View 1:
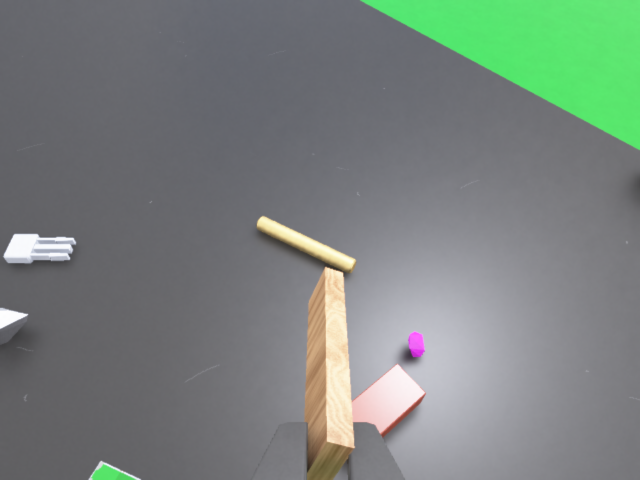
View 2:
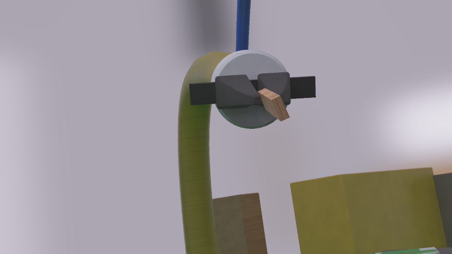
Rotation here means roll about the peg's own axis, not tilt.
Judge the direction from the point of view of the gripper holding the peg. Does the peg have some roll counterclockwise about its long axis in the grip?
no
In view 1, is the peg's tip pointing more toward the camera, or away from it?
away
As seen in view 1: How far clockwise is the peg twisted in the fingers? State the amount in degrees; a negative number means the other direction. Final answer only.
21
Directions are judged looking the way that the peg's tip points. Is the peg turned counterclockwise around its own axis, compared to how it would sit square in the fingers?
no
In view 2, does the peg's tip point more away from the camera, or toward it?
toward
